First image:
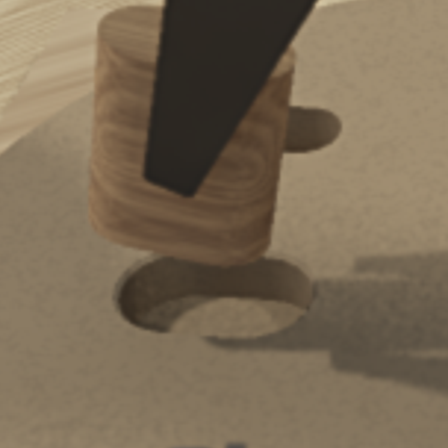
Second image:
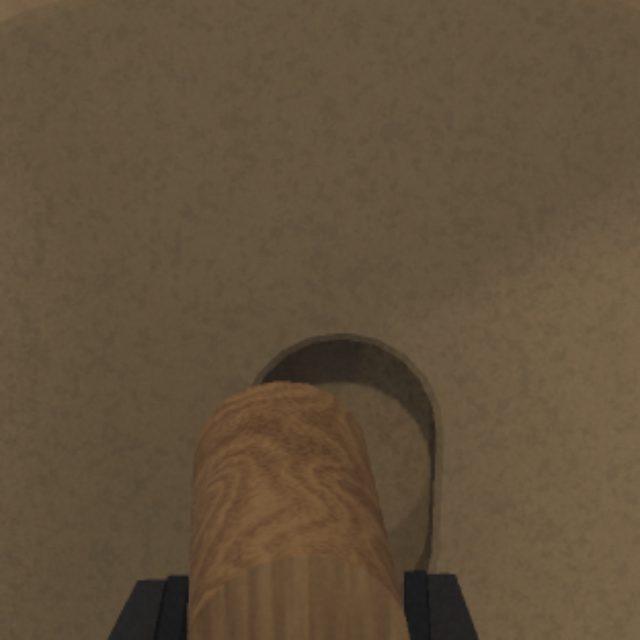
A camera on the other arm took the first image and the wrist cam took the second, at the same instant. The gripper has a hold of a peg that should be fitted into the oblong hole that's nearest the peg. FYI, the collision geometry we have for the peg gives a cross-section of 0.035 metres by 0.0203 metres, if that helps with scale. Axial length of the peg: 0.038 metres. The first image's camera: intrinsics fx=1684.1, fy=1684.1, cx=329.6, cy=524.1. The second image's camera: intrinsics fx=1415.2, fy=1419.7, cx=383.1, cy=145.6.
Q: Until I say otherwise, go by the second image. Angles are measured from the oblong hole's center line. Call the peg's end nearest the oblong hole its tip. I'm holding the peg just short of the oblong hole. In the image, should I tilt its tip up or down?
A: Down

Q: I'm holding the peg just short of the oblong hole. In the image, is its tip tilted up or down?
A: Up

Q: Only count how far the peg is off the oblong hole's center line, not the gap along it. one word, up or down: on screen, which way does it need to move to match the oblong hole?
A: down

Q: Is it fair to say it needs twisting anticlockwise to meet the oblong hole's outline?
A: No

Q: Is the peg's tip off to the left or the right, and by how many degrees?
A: The left, 6°

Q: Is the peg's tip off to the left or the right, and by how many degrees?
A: The left, 6°

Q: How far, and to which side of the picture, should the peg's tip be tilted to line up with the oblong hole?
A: 6° to the right

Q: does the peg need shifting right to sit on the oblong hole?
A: yes

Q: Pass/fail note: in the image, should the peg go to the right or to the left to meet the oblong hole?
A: To the right
